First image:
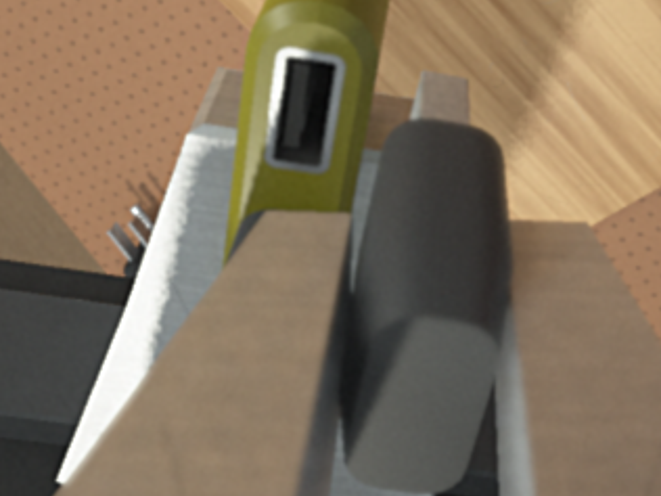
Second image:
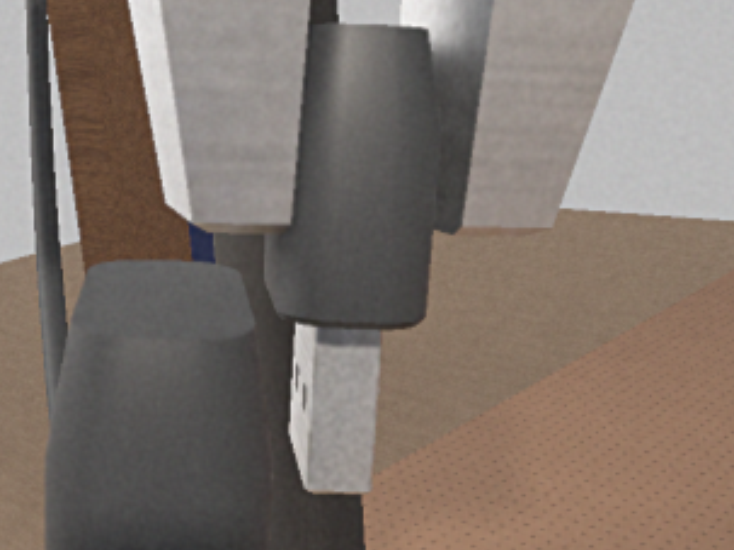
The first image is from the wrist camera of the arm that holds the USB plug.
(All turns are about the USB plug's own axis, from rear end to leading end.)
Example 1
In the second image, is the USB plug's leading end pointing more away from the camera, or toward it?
Away
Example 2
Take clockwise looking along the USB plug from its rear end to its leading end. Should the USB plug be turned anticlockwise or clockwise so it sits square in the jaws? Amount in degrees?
10° anticlockwise
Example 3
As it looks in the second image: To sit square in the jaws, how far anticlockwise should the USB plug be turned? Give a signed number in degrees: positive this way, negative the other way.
+10
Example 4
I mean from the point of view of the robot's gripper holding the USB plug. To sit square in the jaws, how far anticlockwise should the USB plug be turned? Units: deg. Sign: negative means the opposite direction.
+10
